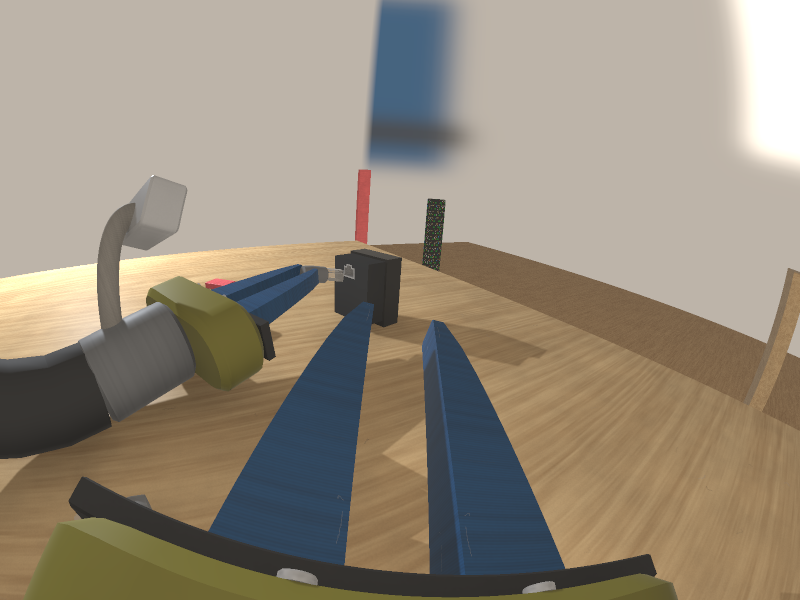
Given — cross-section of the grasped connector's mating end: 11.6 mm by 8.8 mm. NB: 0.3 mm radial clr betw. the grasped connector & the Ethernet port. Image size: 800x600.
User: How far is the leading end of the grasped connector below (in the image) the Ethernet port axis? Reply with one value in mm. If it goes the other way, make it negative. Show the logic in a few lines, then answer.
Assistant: Leading end at (340, 276), Ethernet port at (349, 272)
Gap along the axis ≈ 12.0 mm
Pushed straight in, it lands at (351, 274)
Its miss has a component of 2.2 px toward the bottom of the picture
Scale that way ≈ 1.15 px/mm
Offset = 2.2 / 1.15 = 1.9 mm
Final answer: 1.9

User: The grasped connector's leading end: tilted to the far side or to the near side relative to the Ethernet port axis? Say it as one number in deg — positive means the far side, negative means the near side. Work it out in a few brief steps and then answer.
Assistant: If it were straight, the grasped connector would be seen about 52° from end-on
It's seen about 61° from end-on
Its rear end leans 61 - 52 = 9° to the far side, so its leading end points to the near side
Final answer: -9

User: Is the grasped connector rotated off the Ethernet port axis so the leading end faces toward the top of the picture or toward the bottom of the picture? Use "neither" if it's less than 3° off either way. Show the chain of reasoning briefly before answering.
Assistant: Leading end at (340, 276)
30 mm back along its center line: (308, 273)
If it were straight, that would be at (311, 281)
The difference has a component of 8.9 px toward the top of the picture
At about 1.25 px/mm, that's 8.9 / 1.25 = 7.1 mm
Its rear end leans asin(7.1 / 30) = 14° that way, so its leading end points toward the bottom of the picture
Final answer: down

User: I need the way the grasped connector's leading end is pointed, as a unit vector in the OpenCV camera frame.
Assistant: [0.78, 0.04, 0.62]

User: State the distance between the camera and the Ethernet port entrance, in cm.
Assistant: 31.4 cm

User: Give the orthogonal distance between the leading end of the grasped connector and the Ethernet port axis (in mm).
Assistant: 3.4 mm
